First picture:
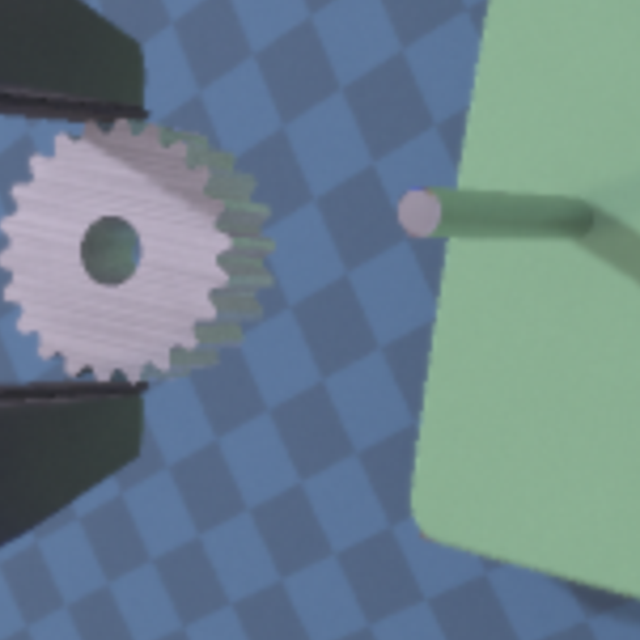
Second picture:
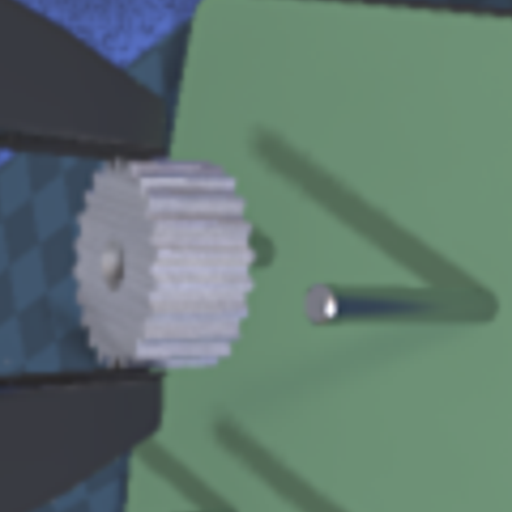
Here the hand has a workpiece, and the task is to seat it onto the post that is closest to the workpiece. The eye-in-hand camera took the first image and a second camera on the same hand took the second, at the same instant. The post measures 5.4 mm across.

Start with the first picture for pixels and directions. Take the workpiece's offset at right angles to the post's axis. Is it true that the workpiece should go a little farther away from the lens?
No
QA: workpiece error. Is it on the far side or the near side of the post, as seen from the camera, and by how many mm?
Far side, 10 mm
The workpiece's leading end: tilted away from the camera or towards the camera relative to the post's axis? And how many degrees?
away, 15 degrees
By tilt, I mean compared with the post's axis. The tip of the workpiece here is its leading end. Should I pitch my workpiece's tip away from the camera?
No.
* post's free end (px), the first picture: [416, 211]
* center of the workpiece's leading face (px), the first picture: [162, 254]
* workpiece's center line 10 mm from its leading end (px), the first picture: [117, 251]
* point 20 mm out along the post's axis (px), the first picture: [308, 206]
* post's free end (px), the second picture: [316, 304]
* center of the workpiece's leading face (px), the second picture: [204, 264]
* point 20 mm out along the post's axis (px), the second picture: [206, 303]
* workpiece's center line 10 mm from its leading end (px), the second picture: [125, 263]
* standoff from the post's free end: 30 mm
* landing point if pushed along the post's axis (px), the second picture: [374, 271]
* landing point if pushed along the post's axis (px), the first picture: [336, 254]
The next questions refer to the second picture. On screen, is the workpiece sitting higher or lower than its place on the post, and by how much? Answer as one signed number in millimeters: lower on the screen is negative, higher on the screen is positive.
+5 mm
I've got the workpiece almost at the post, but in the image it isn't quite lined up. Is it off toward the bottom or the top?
top
